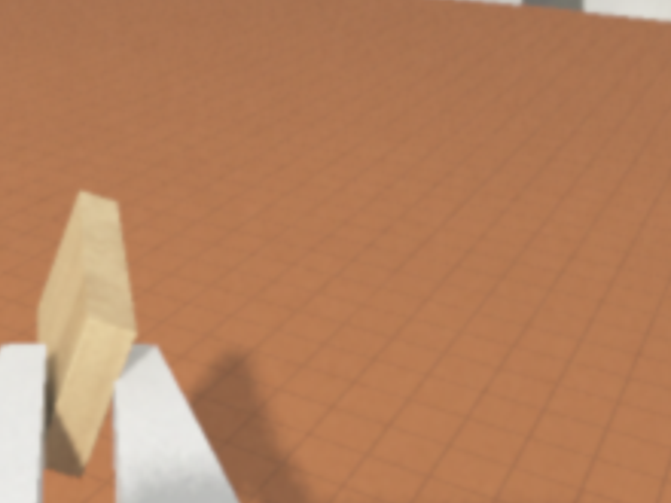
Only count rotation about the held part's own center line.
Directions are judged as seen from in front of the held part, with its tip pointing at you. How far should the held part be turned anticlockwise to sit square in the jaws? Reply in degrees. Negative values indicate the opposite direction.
-19

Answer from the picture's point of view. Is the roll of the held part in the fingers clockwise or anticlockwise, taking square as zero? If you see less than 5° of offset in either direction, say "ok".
Clockwise
